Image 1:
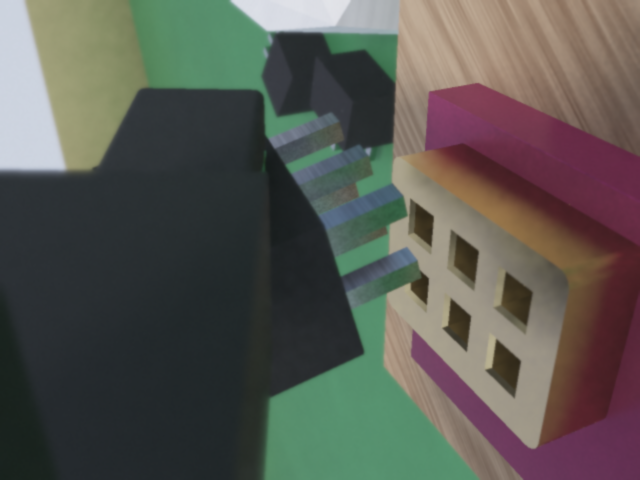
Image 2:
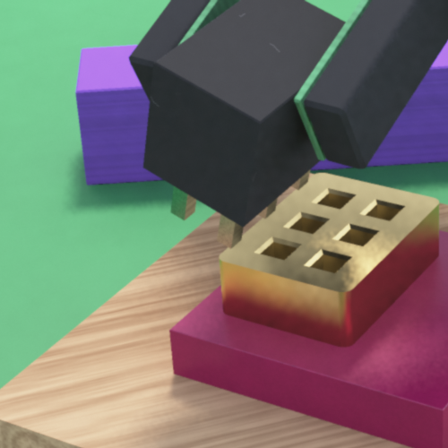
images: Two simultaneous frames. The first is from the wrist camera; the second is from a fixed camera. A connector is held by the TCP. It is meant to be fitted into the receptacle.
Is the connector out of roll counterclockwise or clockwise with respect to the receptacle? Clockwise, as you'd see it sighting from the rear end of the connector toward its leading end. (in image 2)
clockwise

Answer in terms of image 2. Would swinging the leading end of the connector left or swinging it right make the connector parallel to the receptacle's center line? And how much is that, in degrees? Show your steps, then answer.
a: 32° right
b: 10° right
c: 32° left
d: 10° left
Leading end at (240,197)
30 mm back along its center line: (258,84)
If it were straight, that would be at (231,64)
The difference has a component of 26.1 px right
At about 5.06 px/mm, that's 26.1 / 5.06 = 5.2 mm
Its rear end leans asin(5.2 / 30) = 10° that way, so its leading end points left
So: b

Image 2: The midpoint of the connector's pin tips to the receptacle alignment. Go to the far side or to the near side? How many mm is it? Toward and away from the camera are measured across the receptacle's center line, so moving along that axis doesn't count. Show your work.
Image 2: leading end at (240,197), receptacle at (331,228)
Image 1: leading end at (374,190), receptacle at (459,291)
Let g be the gap along the axis, d the offset away from image 2's camera, and s the offset to the right in image 2
s ≈ -18.8 mm
In image 2 it looks 7.3 mm out along the axis: 0.87 g + 0.49 d + 0.01 s = 7.3
In image 1 it looks 7.6 mm out along the axis: 0.86 g - 0.51 d + 0.08 s = 7.6
Solving: g = 9.6 mm, d = -1.7 mm
So: far side, 1.7 mm

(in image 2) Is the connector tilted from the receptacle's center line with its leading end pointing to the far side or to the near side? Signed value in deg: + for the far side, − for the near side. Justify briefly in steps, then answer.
If it were straight, the connector would be seen about 62° from end-on
It's seen about 48° from end-on
Its rear end leans 62 - 48 = 14° to the near side, so its leading end points to the far side
So: 14
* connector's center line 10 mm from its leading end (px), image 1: (315,216)
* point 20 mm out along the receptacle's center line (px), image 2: (328,144)
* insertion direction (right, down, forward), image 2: [0.07, 0.84, 0.54]
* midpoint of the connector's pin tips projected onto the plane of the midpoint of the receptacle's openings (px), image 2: (242,237)
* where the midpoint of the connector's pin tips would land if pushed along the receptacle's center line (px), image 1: (426,178)

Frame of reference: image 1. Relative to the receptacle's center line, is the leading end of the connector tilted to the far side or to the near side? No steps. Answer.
near side

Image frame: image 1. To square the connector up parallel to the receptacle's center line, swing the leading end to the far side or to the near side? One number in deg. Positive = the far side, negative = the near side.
15
